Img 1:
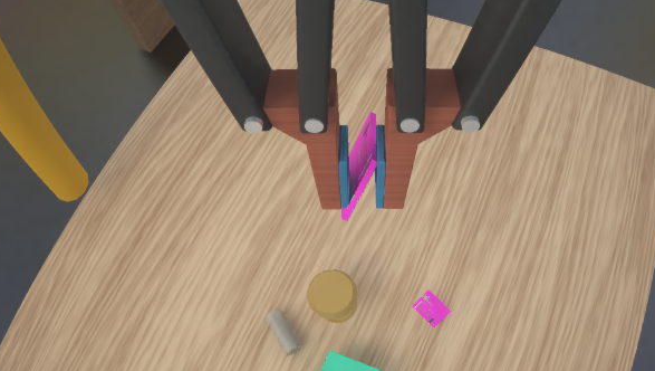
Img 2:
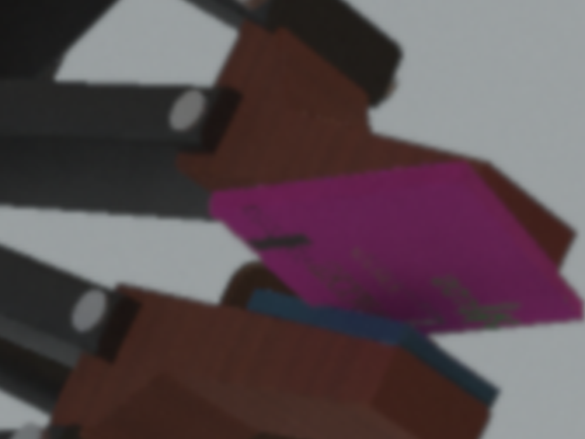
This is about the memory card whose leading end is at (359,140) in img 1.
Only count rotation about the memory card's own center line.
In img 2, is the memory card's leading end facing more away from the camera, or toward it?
Toward
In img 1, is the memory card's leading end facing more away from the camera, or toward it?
Away
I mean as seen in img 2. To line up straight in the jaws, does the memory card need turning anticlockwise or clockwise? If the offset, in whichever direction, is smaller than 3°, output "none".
Clockwise
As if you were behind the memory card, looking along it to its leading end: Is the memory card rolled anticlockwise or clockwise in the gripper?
Clockwise
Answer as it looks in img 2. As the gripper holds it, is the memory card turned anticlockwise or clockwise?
Anticlockwise
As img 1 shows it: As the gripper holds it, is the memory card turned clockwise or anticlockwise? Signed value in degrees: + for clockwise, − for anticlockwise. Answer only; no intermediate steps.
24
